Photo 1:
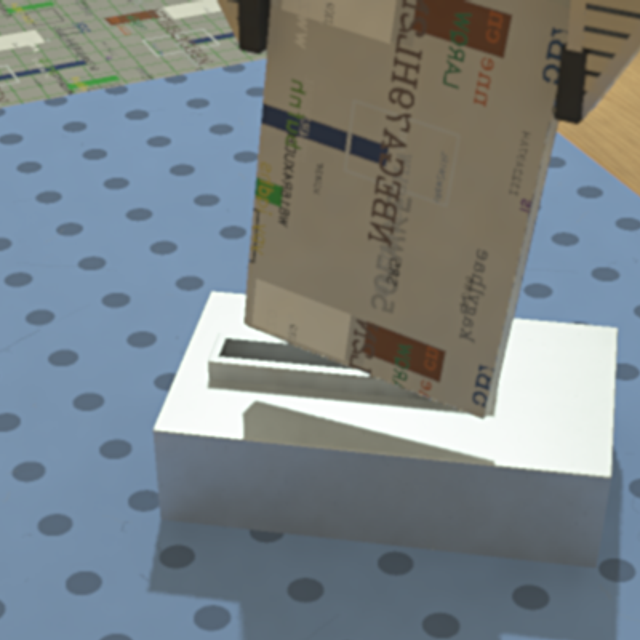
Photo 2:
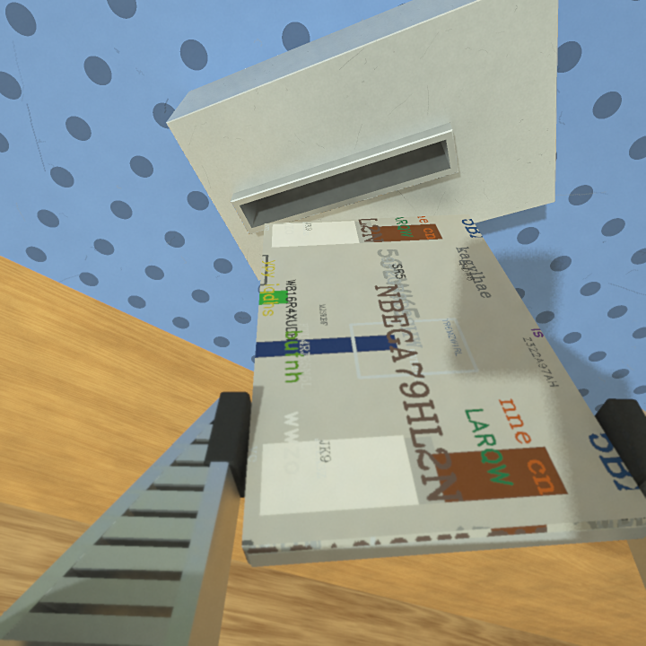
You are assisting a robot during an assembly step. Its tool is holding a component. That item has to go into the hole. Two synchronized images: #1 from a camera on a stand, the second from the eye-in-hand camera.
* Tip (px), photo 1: (365, 367)
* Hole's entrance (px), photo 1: (352, 359)
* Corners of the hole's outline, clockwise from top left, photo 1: (225, 337), (489, 362), (486, 382), (217, 357)
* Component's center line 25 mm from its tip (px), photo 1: (377, 288)
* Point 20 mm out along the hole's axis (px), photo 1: (354, 299)
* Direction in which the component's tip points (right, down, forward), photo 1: [-0.09, 0.74, 0.67]
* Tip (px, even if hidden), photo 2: (366, 226)
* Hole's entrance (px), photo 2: (340, 187)
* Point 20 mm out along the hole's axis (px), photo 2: (340, 217)
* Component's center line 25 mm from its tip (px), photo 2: (376, 265)
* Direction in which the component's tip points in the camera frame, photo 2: [-0.06, -0.67, 0.74]
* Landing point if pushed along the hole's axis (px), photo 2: (365, 215)
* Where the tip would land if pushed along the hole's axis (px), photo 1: (364, 389)
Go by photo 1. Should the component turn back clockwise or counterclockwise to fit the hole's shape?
counterclockwise
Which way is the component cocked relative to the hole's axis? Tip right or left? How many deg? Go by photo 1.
6 degrees left
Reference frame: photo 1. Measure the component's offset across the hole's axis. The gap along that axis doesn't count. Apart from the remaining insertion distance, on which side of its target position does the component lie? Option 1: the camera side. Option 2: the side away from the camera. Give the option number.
1
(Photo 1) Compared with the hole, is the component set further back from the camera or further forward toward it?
Further forward
